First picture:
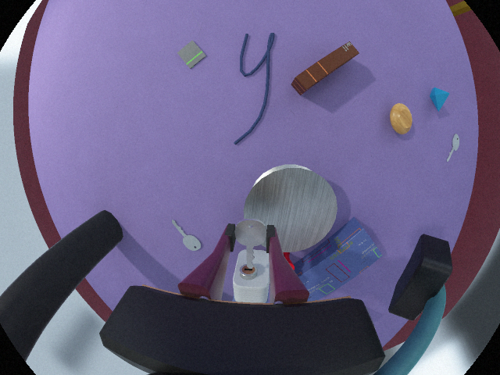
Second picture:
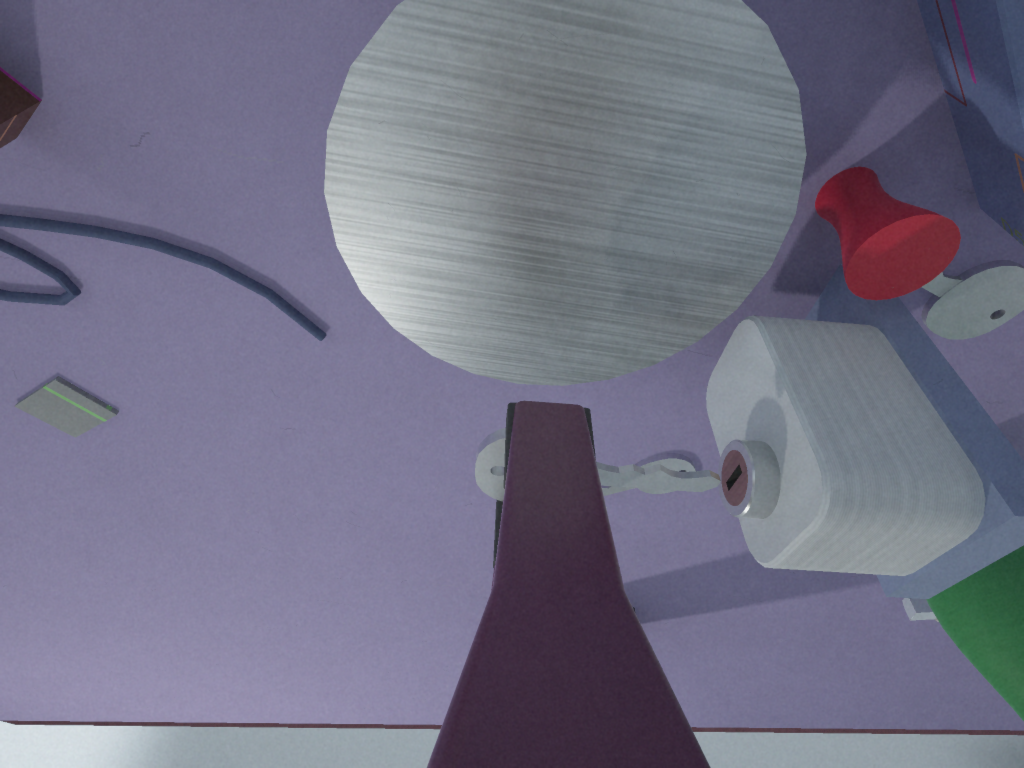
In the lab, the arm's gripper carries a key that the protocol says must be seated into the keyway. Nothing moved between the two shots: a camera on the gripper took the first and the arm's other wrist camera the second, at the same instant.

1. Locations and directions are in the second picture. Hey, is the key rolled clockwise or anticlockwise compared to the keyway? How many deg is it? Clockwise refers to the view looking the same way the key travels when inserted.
anticlockwise, 2 degrees
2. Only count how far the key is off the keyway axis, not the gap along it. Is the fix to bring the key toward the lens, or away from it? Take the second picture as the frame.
Away from the lens, 3.8 mm.
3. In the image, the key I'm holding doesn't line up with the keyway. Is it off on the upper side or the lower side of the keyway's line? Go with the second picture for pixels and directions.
lower
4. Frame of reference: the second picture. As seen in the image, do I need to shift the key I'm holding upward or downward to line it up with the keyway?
upward
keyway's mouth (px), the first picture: (248, 269)
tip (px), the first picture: (250, 267)
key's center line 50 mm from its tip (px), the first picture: (250, 227)
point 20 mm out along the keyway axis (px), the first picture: (248, 255)
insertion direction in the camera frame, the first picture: [0.00, 0.94, 0.34]
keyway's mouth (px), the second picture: (734, 477)
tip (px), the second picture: (718, 480)
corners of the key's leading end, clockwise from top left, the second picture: (718, 474), (720, 481), (717, 486), (715, 480)
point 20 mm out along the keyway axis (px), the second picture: (654, 472)
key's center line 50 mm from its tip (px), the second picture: (509, 466)
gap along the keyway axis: 5.7 mm
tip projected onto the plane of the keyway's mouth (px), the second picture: (741, 482)
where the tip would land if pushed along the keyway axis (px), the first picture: (250, 271)
